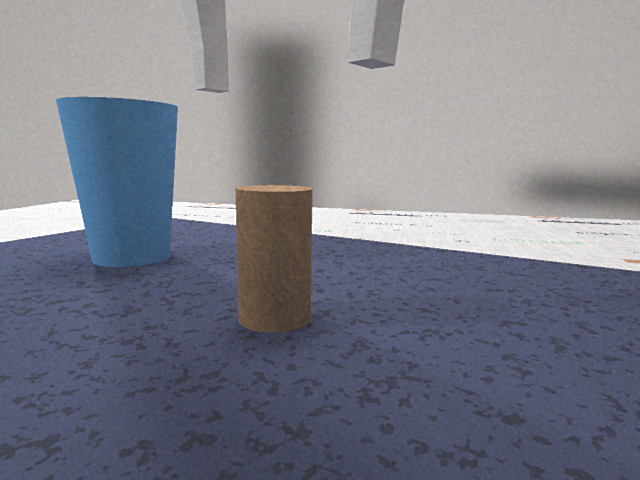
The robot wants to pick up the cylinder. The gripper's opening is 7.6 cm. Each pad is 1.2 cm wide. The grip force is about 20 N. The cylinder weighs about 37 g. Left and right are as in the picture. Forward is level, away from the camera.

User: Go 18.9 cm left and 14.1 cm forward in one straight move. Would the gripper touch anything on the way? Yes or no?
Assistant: Yes
